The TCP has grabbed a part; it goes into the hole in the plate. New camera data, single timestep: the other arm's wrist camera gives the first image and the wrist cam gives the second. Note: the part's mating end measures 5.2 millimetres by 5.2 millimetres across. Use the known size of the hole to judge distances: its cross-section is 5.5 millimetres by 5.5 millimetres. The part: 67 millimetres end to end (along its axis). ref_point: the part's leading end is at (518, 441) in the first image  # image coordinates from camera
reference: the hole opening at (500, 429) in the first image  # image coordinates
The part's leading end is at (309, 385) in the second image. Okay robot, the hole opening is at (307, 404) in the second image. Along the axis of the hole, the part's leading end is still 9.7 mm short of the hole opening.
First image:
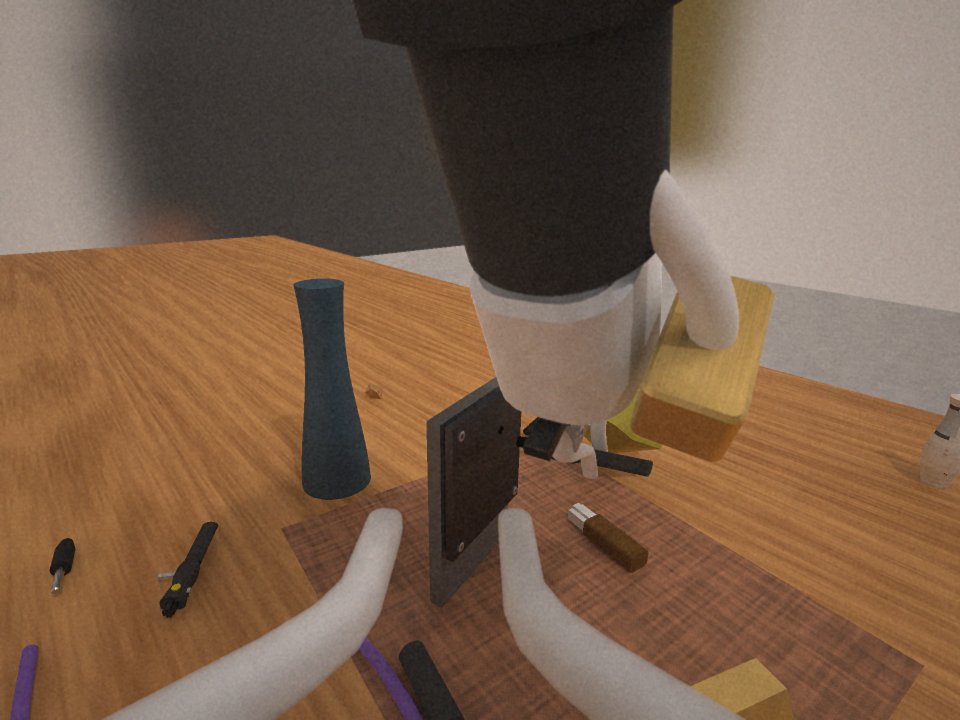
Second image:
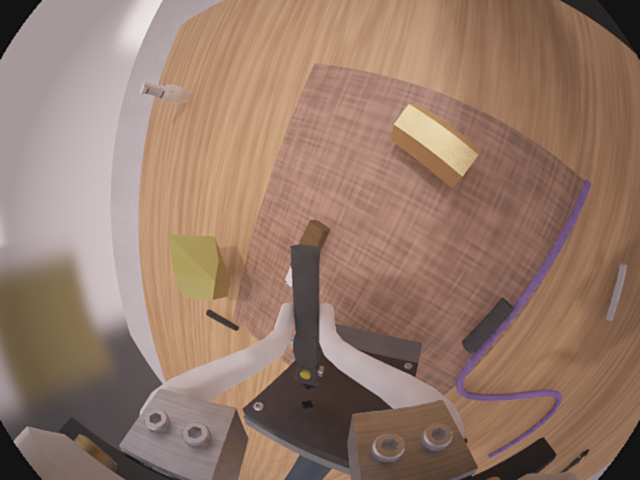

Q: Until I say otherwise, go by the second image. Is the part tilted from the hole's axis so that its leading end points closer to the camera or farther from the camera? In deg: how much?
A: 8° farther
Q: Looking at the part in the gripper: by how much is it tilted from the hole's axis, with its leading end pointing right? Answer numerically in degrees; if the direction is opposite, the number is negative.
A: 1
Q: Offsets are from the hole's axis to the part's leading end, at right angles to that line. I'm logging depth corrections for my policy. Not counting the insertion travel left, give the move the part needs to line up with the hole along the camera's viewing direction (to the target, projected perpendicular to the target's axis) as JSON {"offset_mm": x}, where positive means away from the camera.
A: {"offset_mm": -4.4}
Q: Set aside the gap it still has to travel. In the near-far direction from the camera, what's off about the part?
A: It's too far from the camera.
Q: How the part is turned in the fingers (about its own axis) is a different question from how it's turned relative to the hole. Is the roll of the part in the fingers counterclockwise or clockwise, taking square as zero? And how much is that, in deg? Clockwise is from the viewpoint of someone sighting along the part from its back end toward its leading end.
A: Can't tell exactly from this view: somewhere between 22° clockwise and 7° counterclockwise. I'd look again from closer, or from another side.
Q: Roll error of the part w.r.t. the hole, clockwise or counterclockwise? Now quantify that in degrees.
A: Unclear from this view: somewhere between 13° clockwise and 16° counterclockwise. I'd look again from closer, or from another side.
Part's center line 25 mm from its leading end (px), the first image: (563, 450)
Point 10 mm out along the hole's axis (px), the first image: (518, 435)
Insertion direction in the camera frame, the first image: [-0.85, -0.20, 0.48]
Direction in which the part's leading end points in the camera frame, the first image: [-0.82, -0.09, 0.57]
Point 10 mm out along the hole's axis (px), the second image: (307, 391)
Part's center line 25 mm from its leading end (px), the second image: (307, 349)
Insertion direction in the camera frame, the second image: [-0.02, 0.98, 0.20]
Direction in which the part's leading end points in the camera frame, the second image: [0.00, 0.94, 0.33]
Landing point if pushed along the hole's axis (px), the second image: (309, 397)
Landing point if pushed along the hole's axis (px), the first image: (501, 436)
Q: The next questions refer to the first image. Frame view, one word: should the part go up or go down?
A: up
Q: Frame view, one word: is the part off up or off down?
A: down
